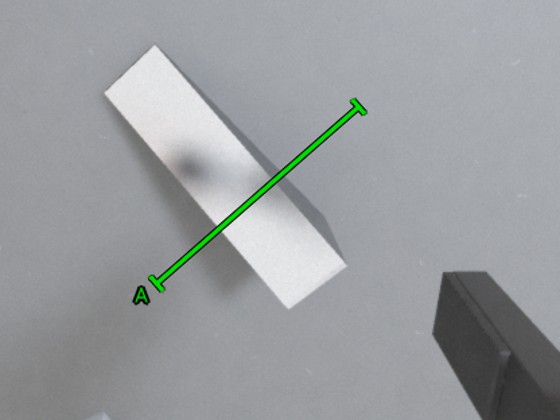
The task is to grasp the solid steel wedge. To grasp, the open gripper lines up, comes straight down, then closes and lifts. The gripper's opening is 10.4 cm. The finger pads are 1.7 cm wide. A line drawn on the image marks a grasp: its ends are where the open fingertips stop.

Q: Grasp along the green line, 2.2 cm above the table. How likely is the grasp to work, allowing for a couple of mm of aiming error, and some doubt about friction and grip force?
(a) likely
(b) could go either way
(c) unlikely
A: a
